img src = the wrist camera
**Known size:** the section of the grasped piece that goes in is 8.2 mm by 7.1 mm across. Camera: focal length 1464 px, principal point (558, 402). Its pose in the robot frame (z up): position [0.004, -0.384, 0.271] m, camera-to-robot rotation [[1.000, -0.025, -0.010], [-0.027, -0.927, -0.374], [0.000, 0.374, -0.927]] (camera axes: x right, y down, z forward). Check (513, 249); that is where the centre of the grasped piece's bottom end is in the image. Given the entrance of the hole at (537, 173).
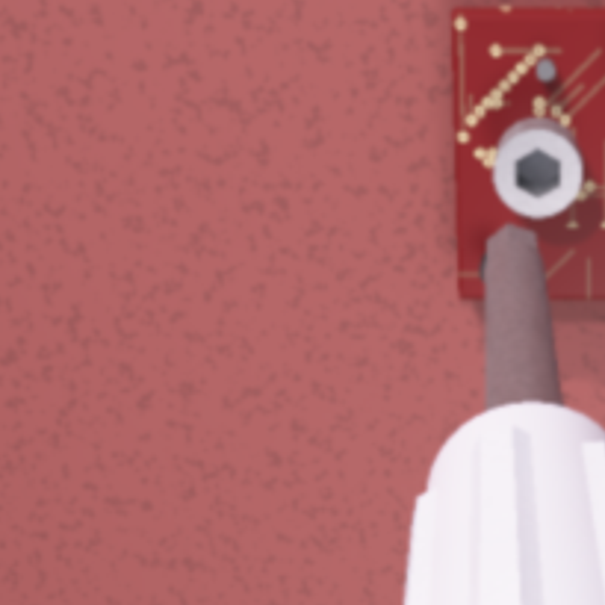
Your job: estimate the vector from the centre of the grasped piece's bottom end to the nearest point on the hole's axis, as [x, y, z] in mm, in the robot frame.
[3.0, 0.7, 0.0]

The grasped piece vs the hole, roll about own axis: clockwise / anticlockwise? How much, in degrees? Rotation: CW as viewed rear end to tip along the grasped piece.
10° anticlockwise

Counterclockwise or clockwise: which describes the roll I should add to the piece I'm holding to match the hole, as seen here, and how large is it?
Clockwise, 10°.

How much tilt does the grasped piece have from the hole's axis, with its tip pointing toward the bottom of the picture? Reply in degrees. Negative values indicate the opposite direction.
0

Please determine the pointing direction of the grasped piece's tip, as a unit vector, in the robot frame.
[-0.05, 0.00, -1.00]

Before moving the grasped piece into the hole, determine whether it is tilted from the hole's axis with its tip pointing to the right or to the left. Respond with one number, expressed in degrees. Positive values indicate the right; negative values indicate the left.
-3

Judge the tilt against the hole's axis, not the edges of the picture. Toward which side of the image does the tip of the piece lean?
Left

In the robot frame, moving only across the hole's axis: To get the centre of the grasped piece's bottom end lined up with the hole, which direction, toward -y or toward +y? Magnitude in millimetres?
0.7 mm +y
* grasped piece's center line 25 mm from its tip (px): (516, 303)
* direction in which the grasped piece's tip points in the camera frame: [-0.05, -0.37, 0.93]
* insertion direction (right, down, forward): [0.00, -0.37, 0.93]

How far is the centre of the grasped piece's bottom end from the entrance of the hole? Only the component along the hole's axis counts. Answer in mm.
Unclear when looking along the axis: about 24 to 50 mm. A look from the side would help.
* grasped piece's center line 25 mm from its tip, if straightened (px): (507, 303)
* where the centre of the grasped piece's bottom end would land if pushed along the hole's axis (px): (520, 178)
